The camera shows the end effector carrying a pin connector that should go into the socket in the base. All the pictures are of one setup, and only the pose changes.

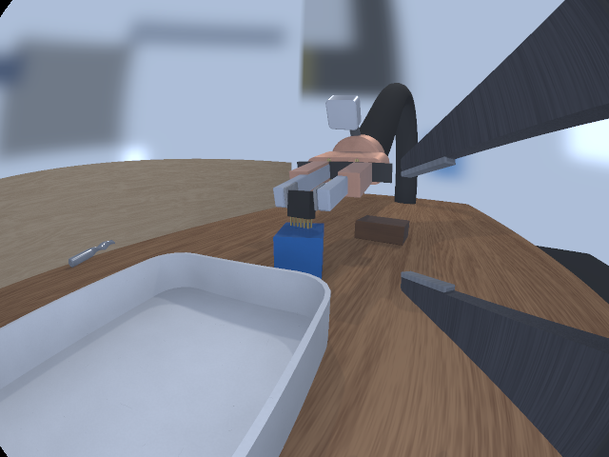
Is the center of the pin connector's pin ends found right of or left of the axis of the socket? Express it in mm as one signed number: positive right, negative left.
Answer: -2.4

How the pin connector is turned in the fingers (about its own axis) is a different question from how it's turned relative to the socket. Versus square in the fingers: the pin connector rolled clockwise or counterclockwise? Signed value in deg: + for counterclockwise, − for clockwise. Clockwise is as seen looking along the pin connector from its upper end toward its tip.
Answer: -13

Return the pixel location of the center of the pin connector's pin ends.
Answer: (300, 226)

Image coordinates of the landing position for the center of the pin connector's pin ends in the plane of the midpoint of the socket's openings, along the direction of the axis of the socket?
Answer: (300, 227)

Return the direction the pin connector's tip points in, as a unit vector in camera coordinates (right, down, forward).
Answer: [-0.04, 0.98, 0.20]

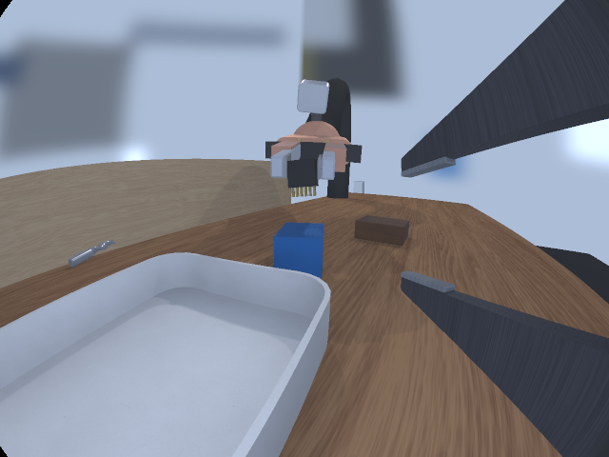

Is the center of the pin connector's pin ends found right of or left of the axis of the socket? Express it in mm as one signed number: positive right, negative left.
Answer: -0.1

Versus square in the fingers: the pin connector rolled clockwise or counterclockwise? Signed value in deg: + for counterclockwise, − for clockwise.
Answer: -14

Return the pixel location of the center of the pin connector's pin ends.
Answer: (303, 196)

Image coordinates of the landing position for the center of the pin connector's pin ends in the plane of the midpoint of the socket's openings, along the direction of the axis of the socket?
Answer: (303, 227)

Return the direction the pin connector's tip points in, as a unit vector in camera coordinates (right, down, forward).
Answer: [0.06, 0.98, 0.18]

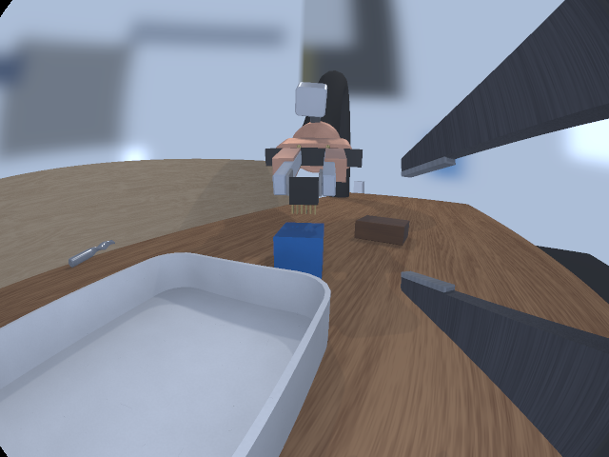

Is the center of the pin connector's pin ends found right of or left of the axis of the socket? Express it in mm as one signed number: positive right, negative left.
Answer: 0.0

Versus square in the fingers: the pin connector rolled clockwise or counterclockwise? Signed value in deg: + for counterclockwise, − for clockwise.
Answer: 0

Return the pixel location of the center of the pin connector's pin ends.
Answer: (303, 213)

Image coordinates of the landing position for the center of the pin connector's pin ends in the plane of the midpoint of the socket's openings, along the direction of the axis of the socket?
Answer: (303, 227)

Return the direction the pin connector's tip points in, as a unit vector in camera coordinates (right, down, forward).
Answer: [-0.02, 0.97, 0.24]

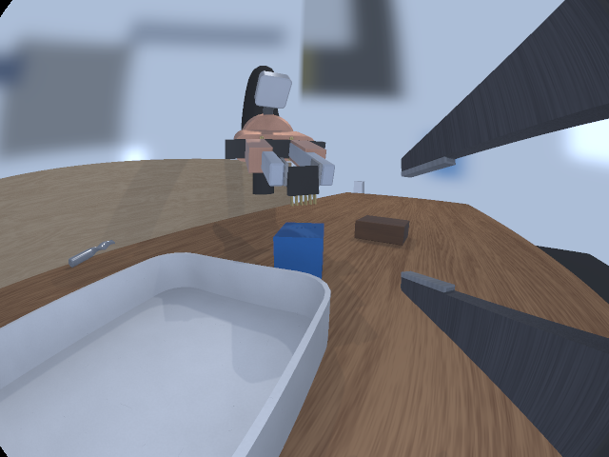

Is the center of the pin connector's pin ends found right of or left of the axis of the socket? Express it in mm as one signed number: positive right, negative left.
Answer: -0.3

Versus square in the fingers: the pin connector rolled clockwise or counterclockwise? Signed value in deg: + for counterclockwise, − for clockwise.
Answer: 0

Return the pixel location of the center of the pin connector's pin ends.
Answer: (303, 204)

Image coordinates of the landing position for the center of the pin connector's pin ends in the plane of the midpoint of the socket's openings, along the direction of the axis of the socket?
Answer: (303, 230)

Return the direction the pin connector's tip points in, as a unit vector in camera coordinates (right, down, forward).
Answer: [0.04, 0.97, 0.24]

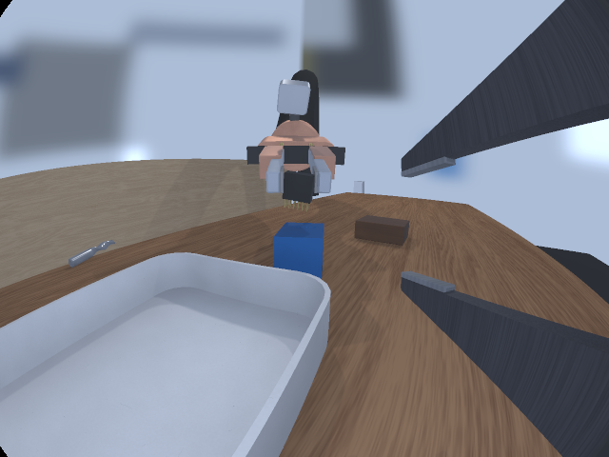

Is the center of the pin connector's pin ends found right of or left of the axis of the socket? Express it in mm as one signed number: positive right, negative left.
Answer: -6.0

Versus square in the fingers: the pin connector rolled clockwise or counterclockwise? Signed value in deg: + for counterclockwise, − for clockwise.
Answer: -17

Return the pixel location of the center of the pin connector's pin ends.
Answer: (296, 208)

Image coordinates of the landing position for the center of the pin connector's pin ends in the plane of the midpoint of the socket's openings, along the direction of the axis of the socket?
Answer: (296, 226)

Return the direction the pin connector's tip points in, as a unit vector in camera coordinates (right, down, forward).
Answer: [-0.12, 0.88, 0.45]

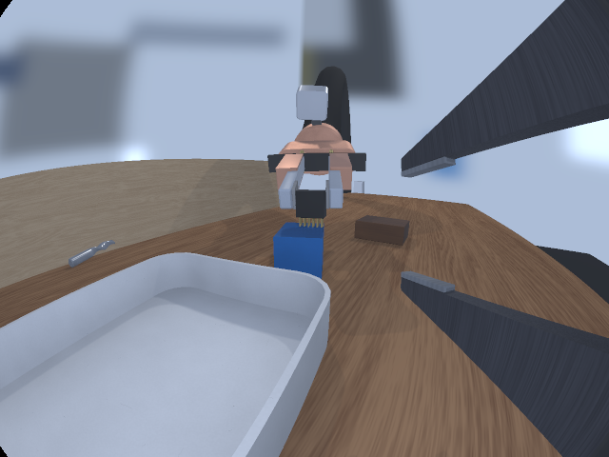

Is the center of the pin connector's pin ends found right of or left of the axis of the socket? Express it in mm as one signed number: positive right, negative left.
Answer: 5.9

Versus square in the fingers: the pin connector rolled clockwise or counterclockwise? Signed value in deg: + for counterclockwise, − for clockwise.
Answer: -12

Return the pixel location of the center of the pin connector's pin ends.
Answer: (311, 226)

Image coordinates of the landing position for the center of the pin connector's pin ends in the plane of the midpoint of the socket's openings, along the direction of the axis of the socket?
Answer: (311, 227)

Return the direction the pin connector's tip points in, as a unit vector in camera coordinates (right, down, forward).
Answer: [0.02, 0.96, 0.28]

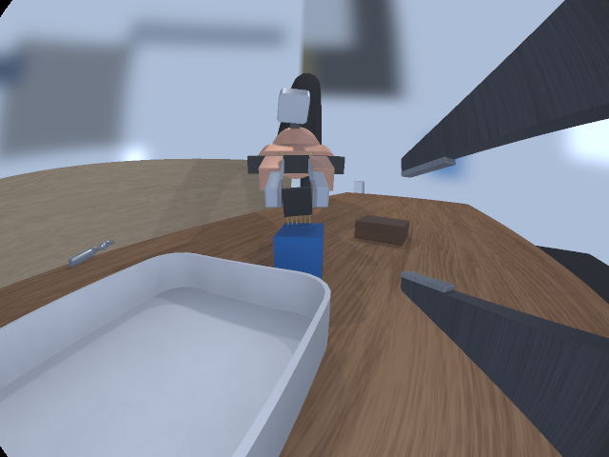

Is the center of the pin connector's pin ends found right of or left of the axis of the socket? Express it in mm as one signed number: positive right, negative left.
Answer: -3.9

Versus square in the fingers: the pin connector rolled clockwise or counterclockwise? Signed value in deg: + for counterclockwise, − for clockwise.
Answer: 1

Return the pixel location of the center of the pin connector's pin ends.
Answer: (298, 222)

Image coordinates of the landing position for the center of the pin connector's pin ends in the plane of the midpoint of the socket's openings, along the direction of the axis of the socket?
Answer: (298, 226)

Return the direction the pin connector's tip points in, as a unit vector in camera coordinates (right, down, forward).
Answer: [0.05, 0.91, 0.41]

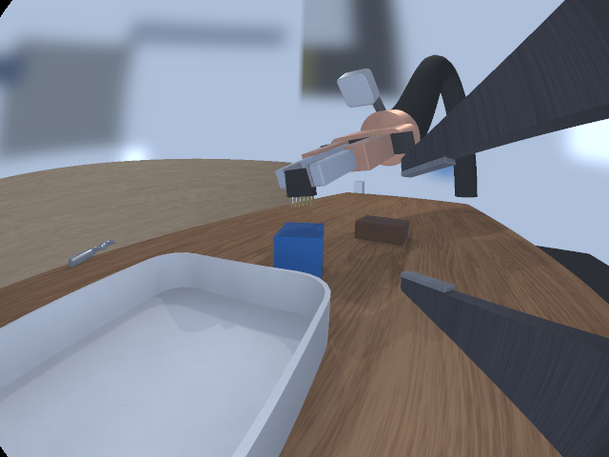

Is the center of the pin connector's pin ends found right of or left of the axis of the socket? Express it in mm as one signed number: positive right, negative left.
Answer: -1.0

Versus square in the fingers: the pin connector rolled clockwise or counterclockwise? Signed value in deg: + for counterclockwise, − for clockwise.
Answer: 12

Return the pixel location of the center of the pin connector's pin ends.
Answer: (302, 205)

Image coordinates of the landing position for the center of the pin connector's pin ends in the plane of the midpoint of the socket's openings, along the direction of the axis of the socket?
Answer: (302, 227)

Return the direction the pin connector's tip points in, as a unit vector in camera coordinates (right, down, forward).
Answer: [0.09, 0.97, 0.21]
